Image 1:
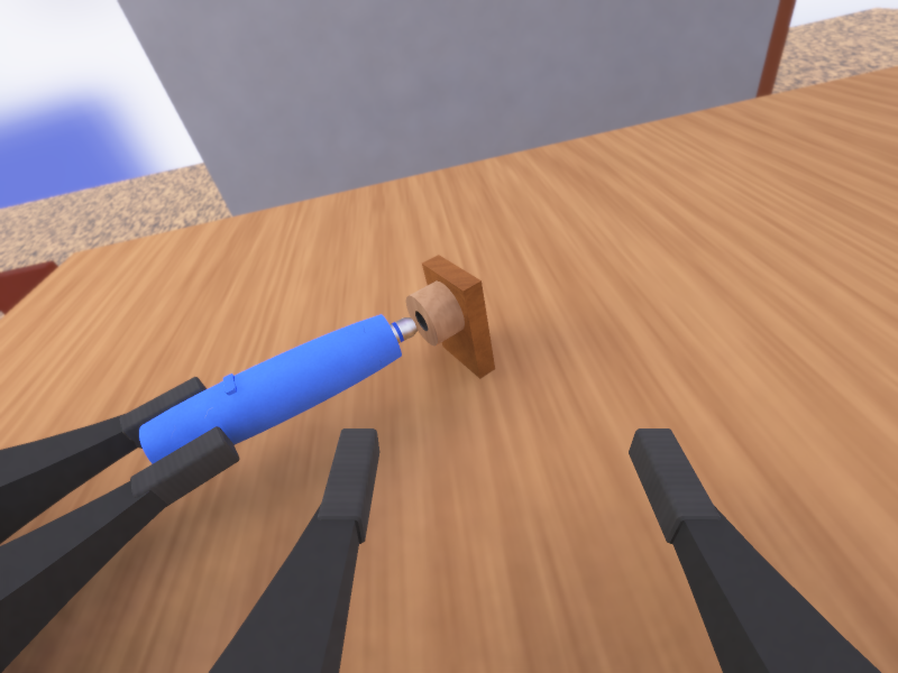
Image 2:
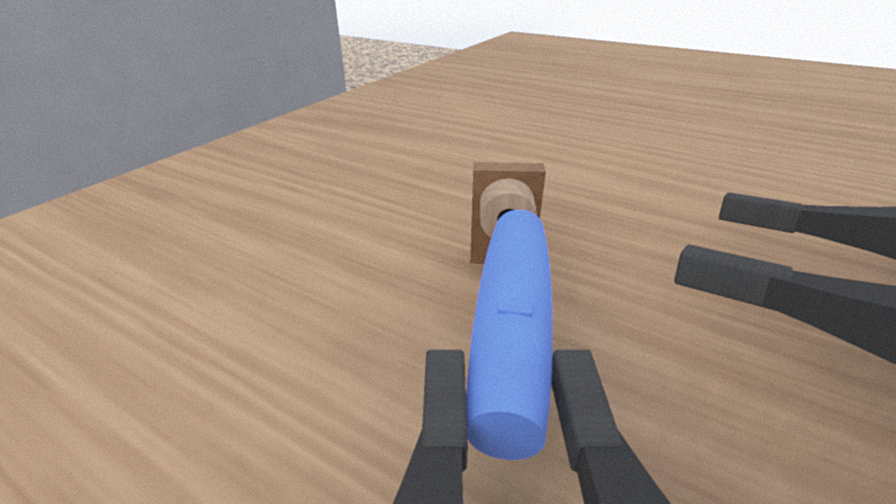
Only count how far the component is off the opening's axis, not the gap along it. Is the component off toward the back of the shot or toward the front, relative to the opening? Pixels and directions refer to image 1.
Toward the front

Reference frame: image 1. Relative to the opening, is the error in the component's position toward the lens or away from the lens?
Toward the lens

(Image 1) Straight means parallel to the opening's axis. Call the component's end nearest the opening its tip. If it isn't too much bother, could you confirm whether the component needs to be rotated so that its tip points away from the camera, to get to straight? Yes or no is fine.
Yes

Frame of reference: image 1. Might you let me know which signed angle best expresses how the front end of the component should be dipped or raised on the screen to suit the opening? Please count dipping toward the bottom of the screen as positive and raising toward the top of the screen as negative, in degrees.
-4°

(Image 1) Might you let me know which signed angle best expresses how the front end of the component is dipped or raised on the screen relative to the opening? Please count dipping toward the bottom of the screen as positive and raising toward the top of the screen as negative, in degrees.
+4°

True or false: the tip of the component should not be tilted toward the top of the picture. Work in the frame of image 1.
False
